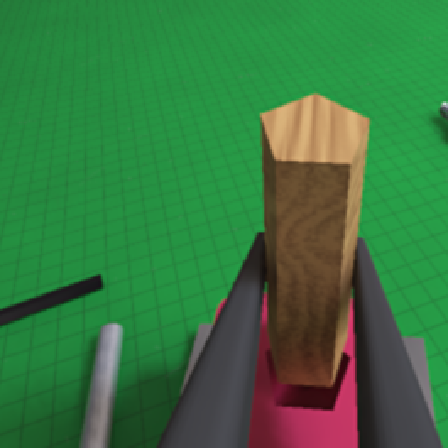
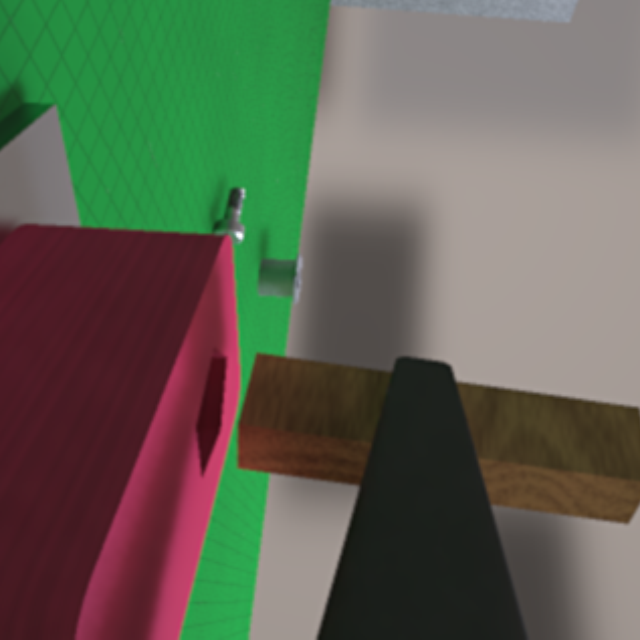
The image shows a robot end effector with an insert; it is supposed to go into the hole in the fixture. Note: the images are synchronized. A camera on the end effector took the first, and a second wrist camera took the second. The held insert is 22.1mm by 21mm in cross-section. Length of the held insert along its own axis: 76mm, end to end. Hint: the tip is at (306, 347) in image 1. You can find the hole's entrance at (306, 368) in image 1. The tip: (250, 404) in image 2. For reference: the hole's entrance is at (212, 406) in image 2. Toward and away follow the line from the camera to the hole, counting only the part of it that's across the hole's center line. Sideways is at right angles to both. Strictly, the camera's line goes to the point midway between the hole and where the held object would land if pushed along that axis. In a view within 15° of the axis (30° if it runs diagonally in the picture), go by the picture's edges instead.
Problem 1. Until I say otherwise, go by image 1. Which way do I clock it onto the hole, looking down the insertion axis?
Clockwise
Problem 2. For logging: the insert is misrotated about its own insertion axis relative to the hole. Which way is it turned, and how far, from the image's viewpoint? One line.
counterclockwise 2 degrees
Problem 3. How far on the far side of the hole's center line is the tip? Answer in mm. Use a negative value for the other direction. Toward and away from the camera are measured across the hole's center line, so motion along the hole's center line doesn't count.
1
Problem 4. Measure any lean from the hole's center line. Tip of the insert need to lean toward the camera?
Yes
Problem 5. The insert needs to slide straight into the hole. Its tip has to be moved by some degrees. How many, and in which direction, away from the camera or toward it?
4 degrees, toward the camera.
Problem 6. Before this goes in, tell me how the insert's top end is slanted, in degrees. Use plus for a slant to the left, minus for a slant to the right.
-3°
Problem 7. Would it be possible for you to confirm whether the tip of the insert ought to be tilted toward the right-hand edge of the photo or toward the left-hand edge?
It ought to be tilted toward the right-hand edge.
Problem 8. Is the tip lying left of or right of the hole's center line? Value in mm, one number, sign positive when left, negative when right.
0
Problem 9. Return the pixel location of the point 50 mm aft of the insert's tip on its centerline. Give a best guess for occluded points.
(311, 220)
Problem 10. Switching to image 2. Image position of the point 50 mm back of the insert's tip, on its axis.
(498, 439)
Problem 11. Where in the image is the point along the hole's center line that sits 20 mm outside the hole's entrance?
(314, 411)
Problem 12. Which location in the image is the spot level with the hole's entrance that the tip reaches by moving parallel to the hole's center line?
(214, 402)
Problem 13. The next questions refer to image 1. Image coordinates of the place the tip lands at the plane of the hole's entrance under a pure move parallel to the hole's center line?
(307, 364)
